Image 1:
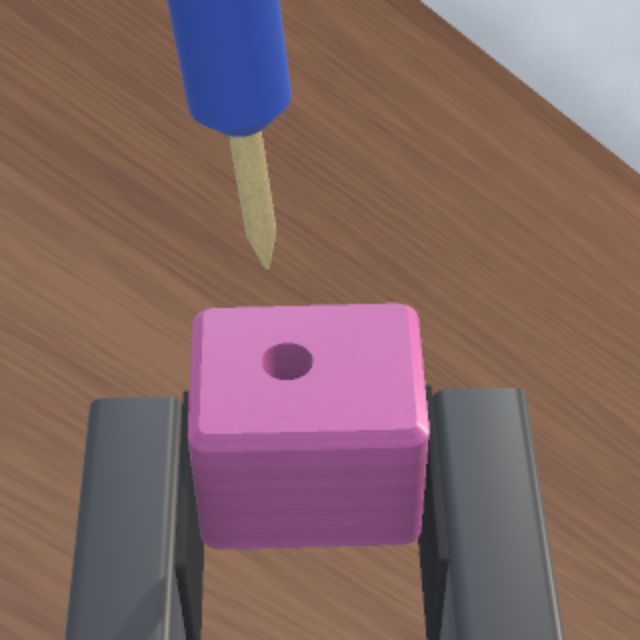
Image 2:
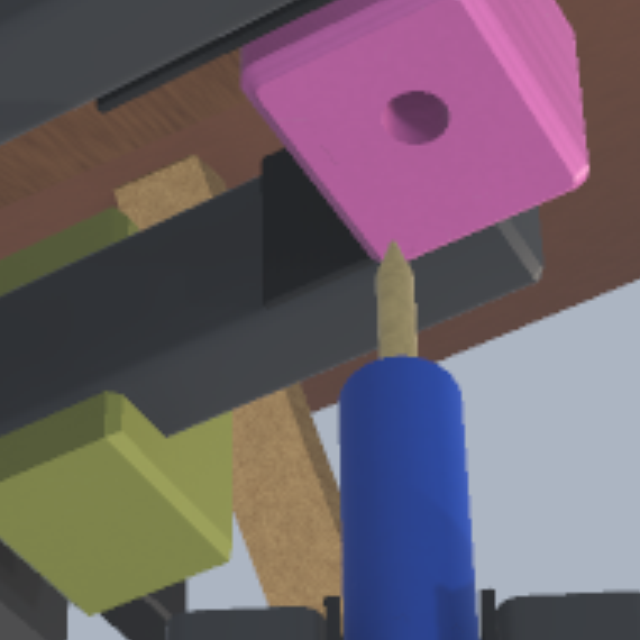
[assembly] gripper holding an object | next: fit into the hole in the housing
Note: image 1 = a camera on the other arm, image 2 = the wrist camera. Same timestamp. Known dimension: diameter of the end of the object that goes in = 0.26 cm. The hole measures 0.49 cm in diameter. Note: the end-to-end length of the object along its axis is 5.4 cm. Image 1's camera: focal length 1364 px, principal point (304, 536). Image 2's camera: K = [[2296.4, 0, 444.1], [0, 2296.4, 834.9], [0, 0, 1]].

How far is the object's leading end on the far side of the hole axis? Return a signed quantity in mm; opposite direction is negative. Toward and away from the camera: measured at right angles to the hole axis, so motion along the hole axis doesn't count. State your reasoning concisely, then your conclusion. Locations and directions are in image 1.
Image 1: tip at (267, 268), hole at (287, 361)
Image 2: tip at (393, 242), hole at (416, 118)
Let g be the gap along the axis, d the offset away from image 1's camera, and s the offset to the right in image 1
s ≈ -1.4 mm
In image 1 it looks 8.0 mm out along the axis: 0.7 g + 0.71 d + 0.01 s = 8.0
In image 2 it looks 8.1 mm out along the axis: 0.65 g - 0.35 d + 0.67 s = 8.1
Solving: g = 13.1 mm, d = -1.6 mm
Answer: -1.6
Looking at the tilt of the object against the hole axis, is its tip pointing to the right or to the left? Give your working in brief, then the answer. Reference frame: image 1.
Tip at (267, 268)
20 mm back along its center line: (233, 58)
If it were straight, that would be at (256, 64)
The difference has a component of 23.0 px to the left
At about 13.37 px/mm, that's 23.0 / 13.37 = 1.7 mm
Its tail end leans asin(1.7 / 20) = 5° that way, so its tip points to the right
Answer: Right
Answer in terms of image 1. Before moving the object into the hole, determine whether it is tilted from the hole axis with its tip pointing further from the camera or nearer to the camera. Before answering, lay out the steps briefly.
If it were straight, the object would be seen about 48° from end-on
It's seen about 51° from end-on
Its tail end leans 51 - 48 = 3° further from the camera, so its tip points nearer to the camera
Answer: Nearer
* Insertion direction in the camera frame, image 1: [0.02, 0.60, 0.80]
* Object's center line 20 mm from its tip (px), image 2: (402, 440)
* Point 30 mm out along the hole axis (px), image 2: (432, 430)
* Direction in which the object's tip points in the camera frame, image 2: [-0.04, -0.79, 0.61]
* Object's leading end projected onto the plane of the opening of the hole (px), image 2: (387, 113)
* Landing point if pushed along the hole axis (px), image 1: (272, 373)
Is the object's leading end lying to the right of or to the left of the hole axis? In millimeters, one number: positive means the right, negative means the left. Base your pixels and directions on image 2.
-2.0
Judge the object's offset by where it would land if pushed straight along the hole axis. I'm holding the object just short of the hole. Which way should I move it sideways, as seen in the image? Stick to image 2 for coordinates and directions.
Right.
